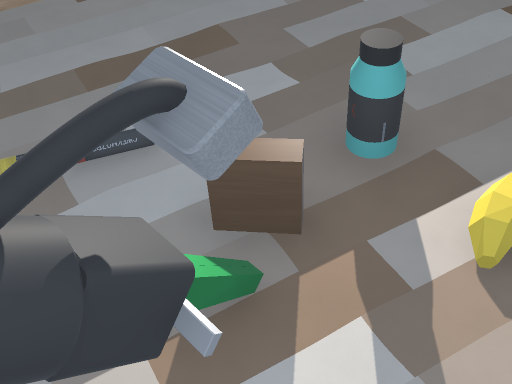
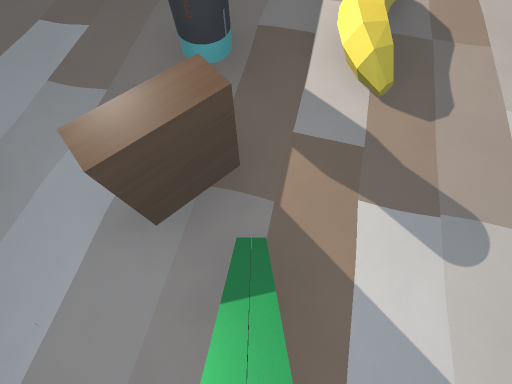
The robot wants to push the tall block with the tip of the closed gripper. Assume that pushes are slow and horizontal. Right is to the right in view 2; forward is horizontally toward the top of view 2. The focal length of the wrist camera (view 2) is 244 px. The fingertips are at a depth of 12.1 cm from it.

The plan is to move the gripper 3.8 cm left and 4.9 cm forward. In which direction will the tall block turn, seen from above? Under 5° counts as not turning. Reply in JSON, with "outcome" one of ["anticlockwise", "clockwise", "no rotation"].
{"outcome": "anticlockwise"}
